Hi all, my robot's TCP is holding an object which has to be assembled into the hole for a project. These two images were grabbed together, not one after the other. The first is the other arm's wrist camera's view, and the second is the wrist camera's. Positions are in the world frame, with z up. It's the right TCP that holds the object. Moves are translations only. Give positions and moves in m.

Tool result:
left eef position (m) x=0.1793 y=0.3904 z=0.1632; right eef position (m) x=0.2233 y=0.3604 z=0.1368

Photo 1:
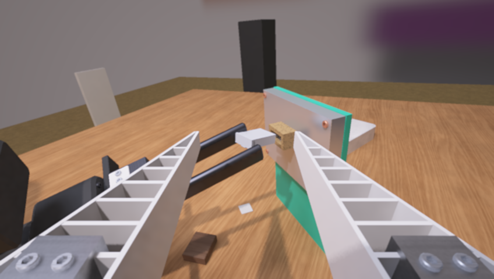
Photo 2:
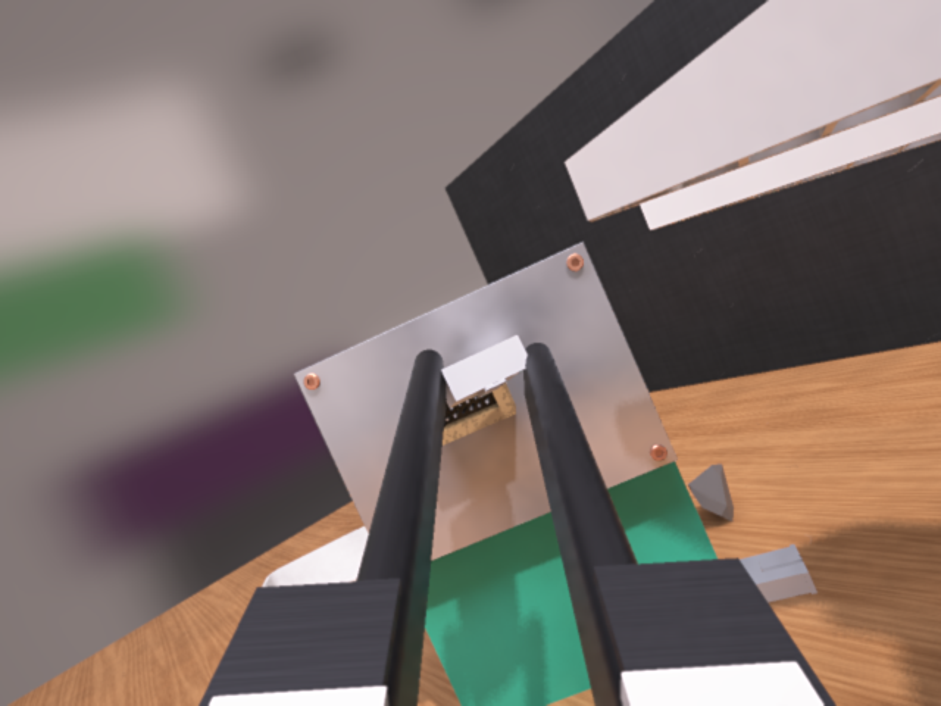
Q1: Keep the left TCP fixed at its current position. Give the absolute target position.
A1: x=0.1793 y=0.3904 z=0.1632
